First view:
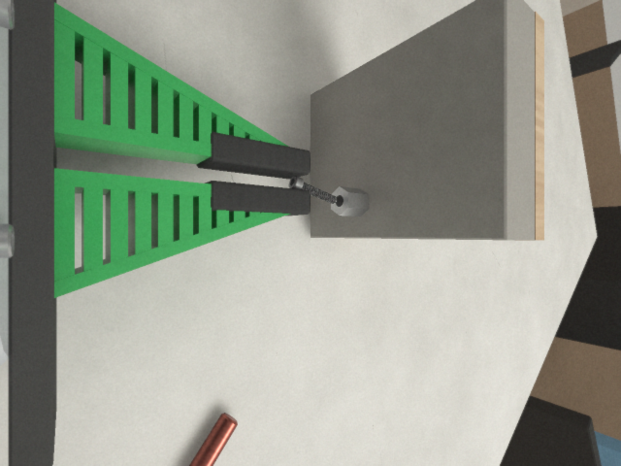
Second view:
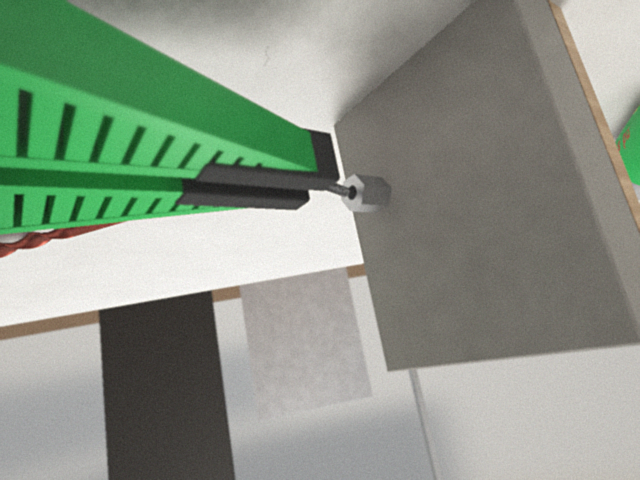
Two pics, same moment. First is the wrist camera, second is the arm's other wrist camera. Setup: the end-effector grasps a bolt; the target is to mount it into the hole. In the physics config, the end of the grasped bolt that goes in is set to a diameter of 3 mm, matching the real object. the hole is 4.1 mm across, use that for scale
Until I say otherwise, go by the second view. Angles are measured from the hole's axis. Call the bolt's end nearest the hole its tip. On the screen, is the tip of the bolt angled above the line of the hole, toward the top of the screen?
No

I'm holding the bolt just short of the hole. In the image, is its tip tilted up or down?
Down

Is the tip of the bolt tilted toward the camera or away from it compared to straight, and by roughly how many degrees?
Away from the camera, 13.1°

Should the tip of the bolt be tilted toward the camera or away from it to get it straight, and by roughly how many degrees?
Toward the camera, 13.1°
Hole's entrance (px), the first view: (339,201)
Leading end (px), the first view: (334,200)
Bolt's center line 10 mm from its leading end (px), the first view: (310,190)
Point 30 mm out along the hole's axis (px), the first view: (263,194)
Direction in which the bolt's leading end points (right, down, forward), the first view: [0.80, 0.27, 0.53]
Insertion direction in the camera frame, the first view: [0.80, 0.00, 0.60]
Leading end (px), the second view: (345,192)
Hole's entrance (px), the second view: (351,192)
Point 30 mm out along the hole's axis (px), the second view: (252,184)
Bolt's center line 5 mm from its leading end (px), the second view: (334,187)
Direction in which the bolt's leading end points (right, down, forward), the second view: [0.63, 0.13, 0.77]
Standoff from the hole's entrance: 2.4 mm
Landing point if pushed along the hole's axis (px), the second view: (352,192)
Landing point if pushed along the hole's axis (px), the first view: (339,200)
